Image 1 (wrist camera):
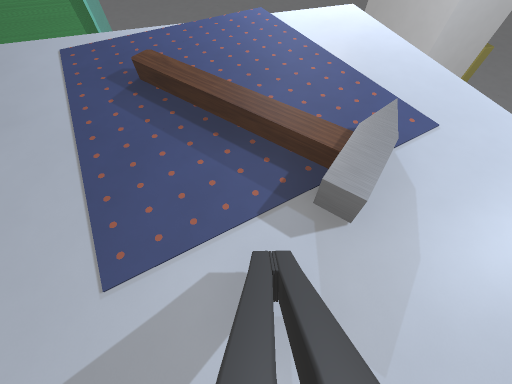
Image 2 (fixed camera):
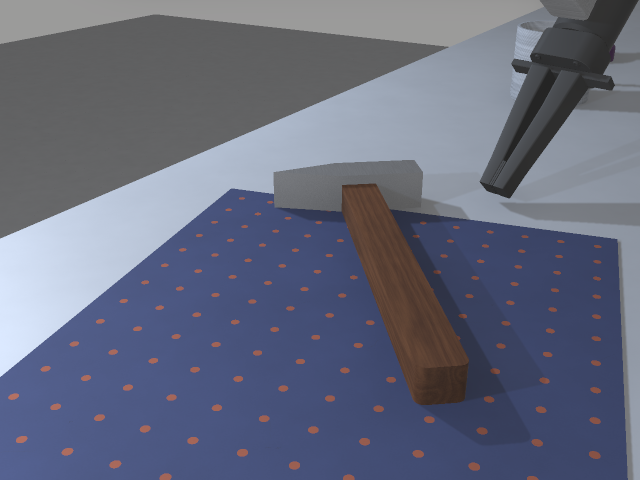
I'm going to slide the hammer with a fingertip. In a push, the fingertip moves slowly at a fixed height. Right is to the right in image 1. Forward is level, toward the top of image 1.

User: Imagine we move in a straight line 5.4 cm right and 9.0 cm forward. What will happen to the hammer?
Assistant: It slides along with almost no turn.

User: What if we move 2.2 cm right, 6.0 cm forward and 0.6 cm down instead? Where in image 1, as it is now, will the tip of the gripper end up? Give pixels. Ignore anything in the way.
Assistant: (298, 186)
